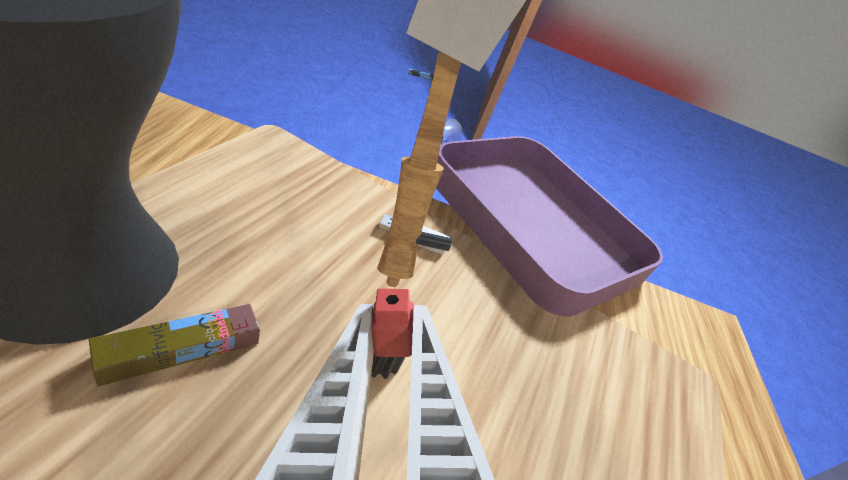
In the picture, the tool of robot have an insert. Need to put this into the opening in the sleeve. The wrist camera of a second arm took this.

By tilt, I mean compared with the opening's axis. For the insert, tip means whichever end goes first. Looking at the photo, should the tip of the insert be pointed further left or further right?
It should be pointed further right.

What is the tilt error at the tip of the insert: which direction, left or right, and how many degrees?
Left, 13.0°

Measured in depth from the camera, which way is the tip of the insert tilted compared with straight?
Toward the camera

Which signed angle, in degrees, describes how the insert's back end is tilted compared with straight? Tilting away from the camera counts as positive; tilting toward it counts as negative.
+8.3°

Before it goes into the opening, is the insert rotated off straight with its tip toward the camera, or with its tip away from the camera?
It's rotated with its tip toward the camera.
